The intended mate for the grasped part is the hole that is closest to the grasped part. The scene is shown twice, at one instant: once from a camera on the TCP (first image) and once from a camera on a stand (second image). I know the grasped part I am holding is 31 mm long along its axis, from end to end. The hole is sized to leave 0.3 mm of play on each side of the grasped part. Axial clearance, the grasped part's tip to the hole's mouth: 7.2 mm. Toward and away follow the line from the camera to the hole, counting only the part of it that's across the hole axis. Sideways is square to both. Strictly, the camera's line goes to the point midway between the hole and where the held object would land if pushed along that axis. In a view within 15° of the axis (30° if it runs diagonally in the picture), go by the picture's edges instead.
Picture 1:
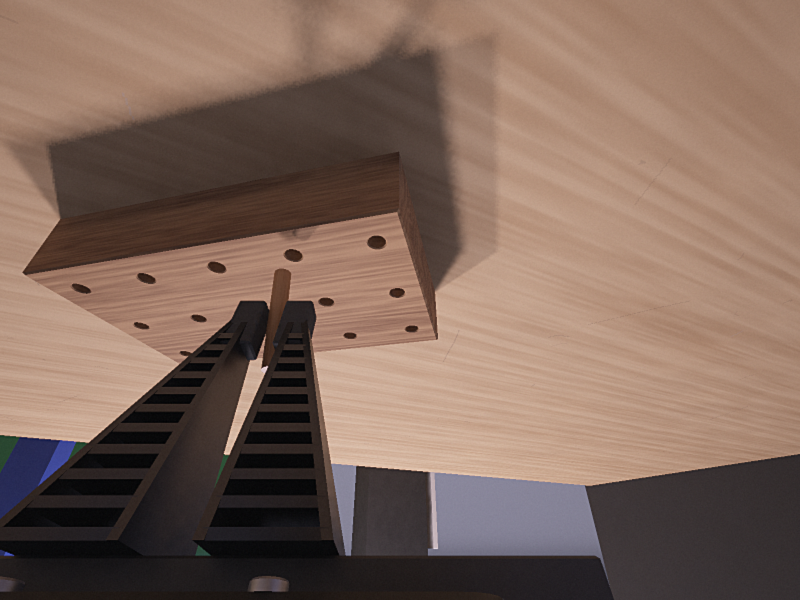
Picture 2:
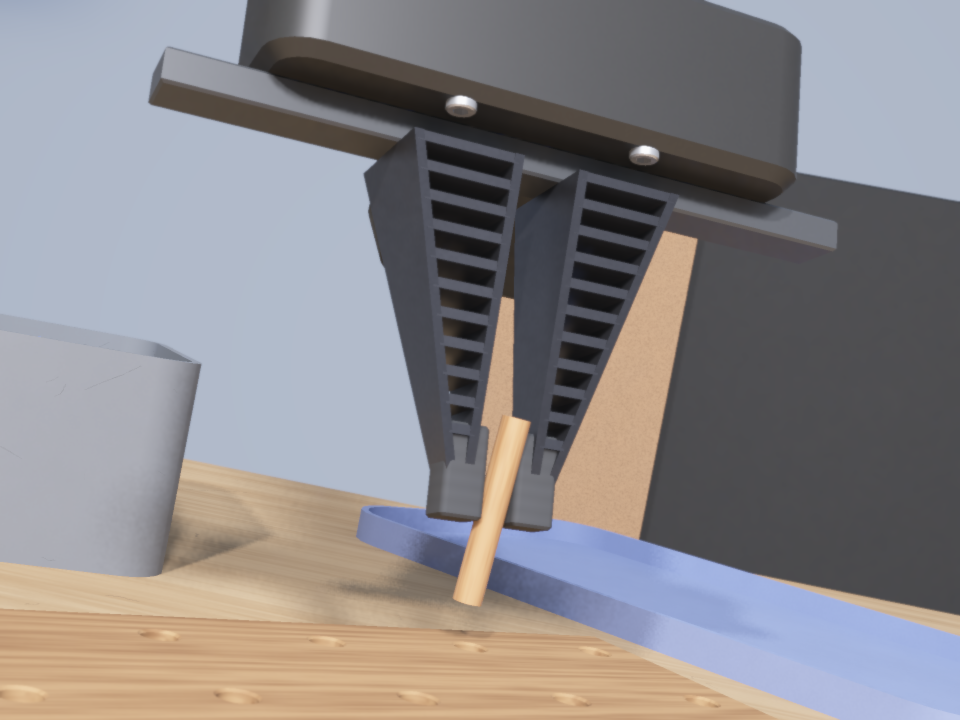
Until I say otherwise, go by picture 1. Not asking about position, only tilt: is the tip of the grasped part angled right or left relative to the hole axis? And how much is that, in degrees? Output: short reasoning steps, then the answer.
Tip at (282, 273)
20 mm back along its center line: (275, 332)
If it were straight, that would be at (269, 332)
The difference has a component of 5.8 px right
At about 3.92 px/mm, that's 5.8 / 3.92 = 1.5 mm
Its back end leans asin(1.5 / 20) = 4° that way, so its tip points left
Final answer: left, 4°

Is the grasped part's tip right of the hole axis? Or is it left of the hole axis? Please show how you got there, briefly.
Tip at (282, 273), hole at (293, 255)
Gap along the axis ≈ 7.2 mm
Pushed straight in, it lands at (286, 255)
Its miss has a component of 6.5 px left
Scale that way ≈ 3.39 px/mm
Offset = 6.5 / 3.39 = 1.9 mm
Final answer: left

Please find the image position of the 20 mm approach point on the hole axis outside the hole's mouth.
(282, 310)

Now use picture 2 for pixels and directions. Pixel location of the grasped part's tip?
(467, 601)

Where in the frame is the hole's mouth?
(470, 646)

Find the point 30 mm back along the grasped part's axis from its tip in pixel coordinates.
(515, 423)

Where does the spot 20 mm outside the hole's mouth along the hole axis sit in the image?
(493, 526)

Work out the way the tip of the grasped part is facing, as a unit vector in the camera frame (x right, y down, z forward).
[-0.26, 0.97, -0.02]

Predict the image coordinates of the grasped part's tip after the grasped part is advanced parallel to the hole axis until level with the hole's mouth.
(458, 645)
